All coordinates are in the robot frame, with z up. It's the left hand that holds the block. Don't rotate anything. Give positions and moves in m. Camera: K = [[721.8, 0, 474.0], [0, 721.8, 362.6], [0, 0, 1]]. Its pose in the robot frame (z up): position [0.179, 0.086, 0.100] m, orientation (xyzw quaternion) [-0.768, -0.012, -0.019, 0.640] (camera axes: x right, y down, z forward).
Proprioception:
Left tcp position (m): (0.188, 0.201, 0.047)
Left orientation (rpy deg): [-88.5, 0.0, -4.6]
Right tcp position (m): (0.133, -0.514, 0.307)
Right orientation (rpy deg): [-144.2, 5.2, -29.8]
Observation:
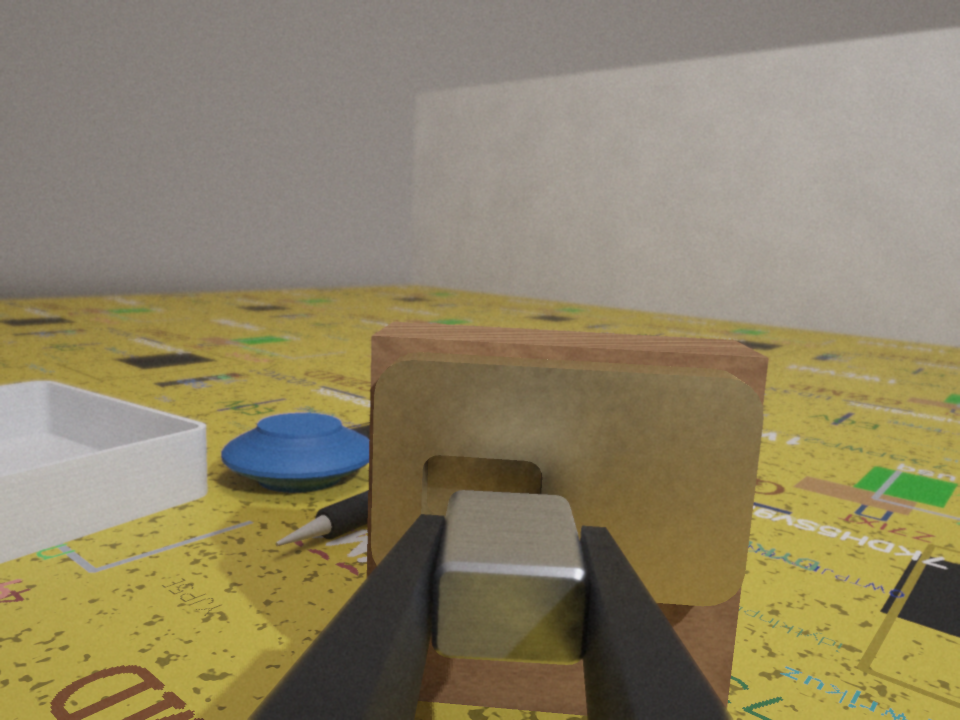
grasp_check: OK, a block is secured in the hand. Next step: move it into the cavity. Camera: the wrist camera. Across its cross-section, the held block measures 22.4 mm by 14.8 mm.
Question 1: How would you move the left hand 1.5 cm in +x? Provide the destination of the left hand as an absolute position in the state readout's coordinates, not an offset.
(0.203, 0.201, 0.047)
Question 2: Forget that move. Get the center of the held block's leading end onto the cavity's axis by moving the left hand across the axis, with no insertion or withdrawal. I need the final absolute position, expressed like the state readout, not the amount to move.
(0.182, 0.201, 0.049)
